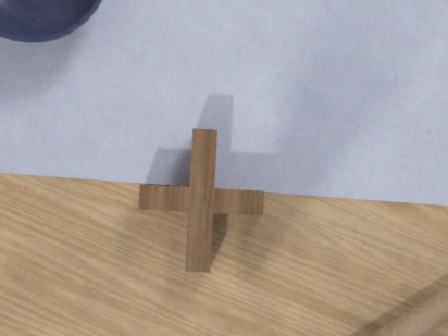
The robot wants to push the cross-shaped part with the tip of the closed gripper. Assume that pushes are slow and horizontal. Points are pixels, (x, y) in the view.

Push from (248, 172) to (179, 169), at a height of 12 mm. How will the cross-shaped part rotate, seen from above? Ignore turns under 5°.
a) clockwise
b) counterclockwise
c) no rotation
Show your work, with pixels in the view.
In the view, it goes mostly left.
The center of mass is at (201, 199).
The push's line passes above the center of mass.
Pushing left, above the center of mass, turns it counterclockwise.
Answer: b
